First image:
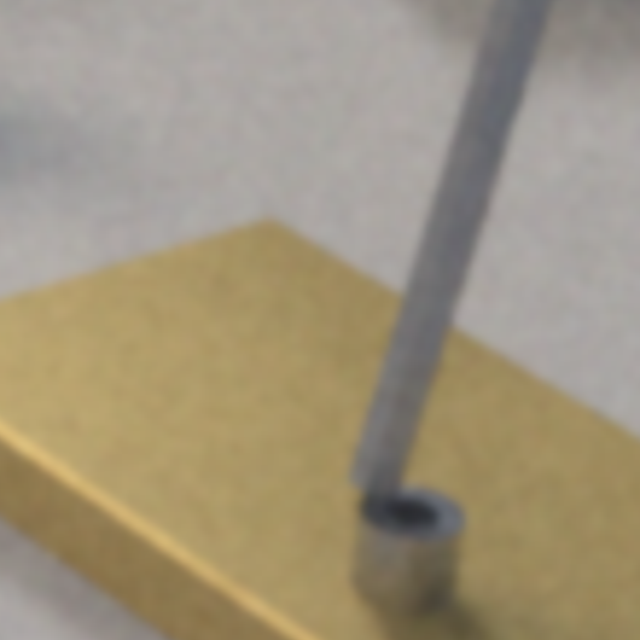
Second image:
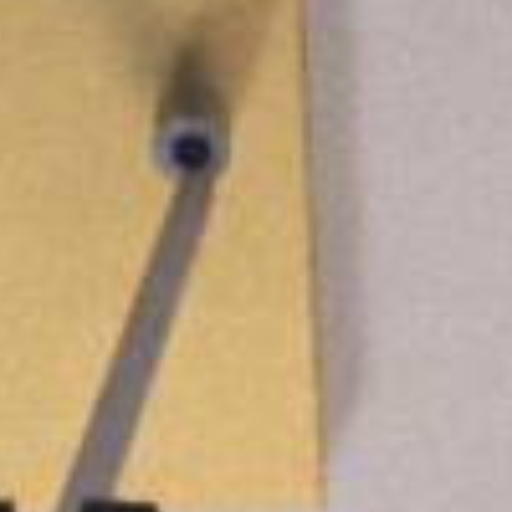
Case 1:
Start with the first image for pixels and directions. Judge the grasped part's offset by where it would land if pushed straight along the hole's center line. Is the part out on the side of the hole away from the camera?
Yes
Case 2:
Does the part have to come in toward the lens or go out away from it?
in
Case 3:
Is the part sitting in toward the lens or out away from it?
out
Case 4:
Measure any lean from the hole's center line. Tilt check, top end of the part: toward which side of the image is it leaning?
Right
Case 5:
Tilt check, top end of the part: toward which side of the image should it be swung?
Left
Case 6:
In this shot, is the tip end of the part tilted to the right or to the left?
It's tilted to the left.
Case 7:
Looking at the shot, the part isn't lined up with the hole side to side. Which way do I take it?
Right
